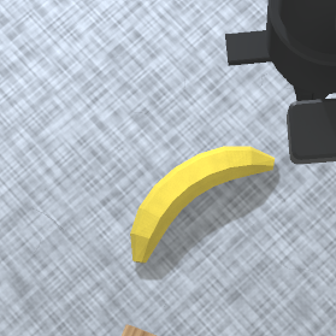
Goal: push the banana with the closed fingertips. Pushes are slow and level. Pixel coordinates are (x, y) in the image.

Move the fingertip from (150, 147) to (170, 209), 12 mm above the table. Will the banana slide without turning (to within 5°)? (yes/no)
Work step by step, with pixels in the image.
In the image, it goes mostly down.
The center of mass is at (190, 188).
The push's line passes left of the center of mass.
Pushing down, left of the center of mass, turns it counterclockwise.
Answer: no
